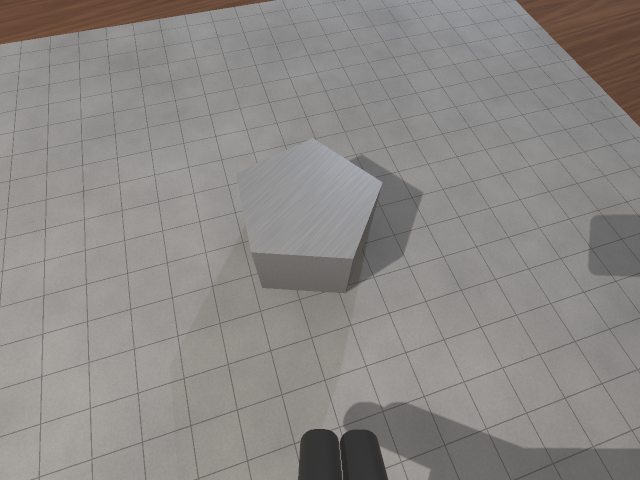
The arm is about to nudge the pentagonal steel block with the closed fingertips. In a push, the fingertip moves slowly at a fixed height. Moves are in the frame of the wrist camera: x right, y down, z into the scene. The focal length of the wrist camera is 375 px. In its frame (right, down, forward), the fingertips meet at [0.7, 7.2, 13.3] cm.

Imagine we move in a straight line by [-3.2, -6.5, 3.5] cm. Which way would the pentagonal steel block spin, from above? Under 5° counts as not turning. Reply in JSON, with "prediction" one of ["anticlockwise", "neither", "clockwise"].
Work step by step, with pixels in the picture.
The push goes from [339, 442] to [263, 254].
In the picture, it goes mostly up.
The center of mass is at [307, 221]. Projected to the push's height, it's at [307, 216].
The push's line passes left of the center of mass.
Pushing up, left of the center of mass, turns it clockwise.
Answer: {"prediction": "clockwise"}

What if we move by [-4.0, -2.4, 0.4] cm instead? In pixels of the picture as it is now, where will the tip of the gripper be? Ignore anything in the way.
[228, 372]

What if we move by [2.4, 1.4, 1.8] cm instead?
[395, 452]

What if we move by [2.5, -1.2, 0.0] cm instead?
[410, 409]
